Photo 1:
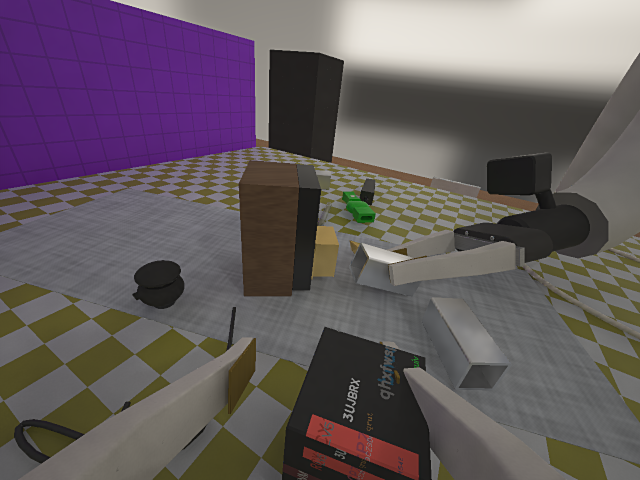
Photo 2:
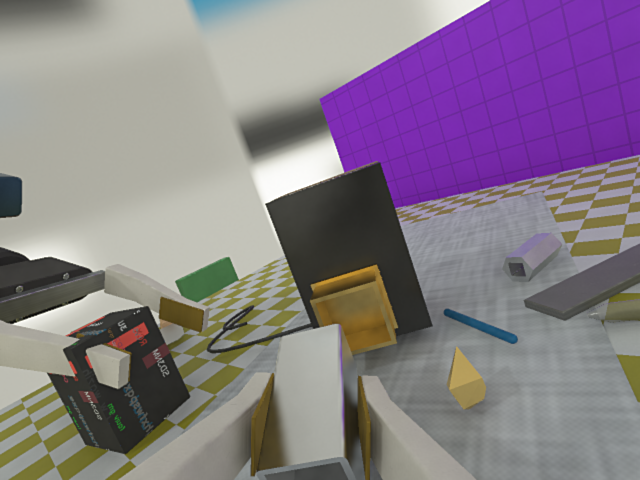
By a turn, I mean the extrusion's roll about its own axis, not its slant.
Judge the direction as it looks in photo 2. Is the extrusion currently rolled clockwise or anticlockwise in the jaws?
Anticlockwise
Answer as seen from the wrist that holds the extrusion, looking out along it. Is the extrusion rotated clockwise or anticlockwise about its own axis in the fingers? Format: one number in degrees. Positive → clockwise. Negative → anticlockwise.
-18
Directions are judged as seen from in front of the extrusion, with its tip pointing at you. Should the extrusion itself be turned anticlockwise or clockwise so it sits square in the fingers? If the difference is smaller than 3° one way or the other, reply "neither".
Anticlockwise
